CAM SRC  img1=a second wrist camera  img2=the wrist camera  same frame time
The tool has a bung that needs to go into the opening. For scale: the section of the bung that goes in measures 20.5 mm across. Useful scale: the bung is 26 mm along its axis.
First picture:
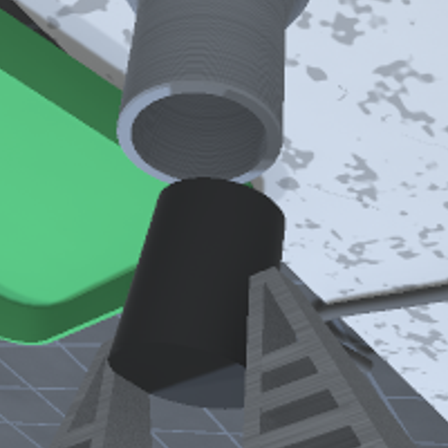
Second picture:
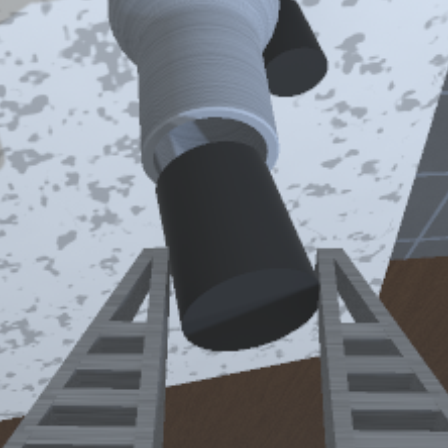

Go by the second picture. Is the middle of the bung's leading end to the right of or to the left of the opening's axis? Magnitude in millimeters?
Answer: 0.3 mm left
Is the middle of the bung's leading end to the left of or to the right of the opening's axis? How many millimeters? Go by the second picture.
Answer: 0.3 mm left
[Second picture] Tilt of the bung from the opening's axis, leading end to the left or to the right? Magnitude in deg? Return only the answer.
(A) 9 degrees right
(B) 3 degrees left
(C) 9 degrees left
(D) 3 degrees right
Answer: C
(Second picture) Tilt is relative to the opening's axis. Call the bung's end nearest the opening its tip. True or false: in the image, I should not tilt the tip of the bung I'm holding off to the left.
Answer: True
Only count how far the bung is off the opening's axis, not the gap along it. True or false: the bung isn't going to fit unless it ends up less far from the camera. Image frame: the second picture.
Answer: False
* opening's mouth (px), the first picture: (198, 140)
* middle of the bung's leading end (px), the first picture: (220, 213)
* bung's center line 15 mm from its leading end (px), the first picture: (201, 304)
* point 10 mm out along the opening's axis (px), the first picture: (193, 192)
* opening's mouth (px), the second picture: (210, 157)
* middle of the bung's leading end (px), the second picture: (211, 180)
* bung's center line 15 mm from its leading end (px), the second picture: (234, 252)
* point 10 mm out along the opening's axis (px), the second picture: (215, 200)
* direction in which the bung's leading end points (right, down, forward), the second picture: [-0.22, -0.70, 0.68]
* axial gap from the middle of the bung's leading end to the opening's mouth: 10.4 mm
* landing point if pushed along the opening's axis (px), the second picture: (206, 135)
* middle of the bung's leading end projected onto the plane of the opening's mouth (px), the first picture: (225, 159)
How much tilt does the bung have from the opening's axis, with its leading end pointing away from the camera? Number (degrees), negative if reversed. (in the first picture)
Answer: -6
